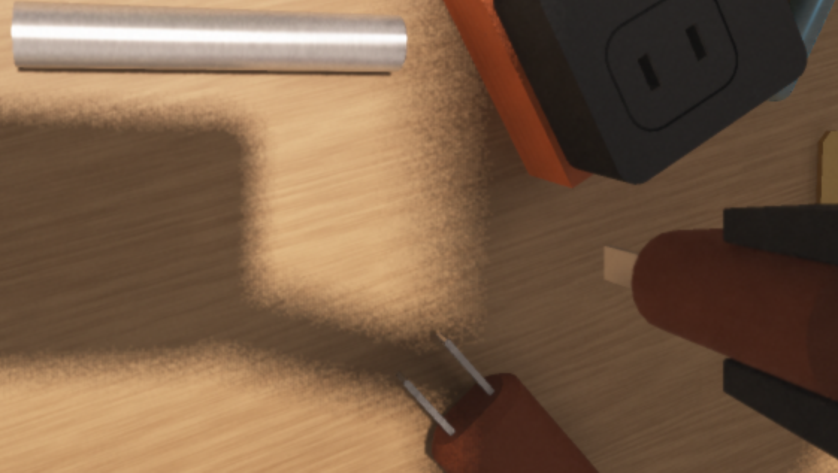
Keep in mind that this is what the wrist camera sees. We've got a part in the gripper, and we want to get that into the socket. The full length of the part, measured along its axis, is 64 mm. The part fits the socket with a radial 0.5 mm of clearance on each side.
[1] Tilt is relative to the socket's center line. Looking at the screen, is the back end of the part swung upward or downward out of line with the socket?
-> upward

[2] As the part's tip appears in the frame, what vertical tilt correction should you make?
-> Tip tilted up

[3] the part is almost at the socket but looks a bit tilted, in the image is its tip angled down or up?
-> its tip is angled down.

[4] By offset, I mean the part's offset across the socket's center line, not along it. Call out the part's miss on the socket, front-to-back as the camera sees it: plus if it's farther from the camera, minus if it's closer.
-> -5.1 mm

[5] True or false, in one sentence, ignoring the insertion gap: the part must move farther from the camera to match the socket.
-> True, it must move farther from the camera.

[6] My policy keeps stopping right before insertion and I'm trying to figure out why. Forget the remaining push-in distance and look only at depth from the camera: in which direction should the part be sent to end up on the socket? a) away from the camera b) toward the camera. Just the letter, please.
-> a

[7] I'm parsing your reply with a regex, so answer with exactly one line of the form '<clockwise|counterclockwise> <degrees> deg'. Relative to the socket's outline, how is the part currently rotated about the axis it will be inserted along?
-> clockwise 30 deg

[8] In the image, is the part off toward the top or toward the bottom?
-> Bottom

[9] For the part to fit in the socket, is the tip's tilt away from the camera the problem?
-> Yes

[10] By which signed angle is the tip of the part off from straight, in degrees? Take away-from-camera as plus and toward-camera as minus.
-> +4°

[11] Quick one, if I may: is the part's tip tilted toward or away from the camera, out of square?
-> Away
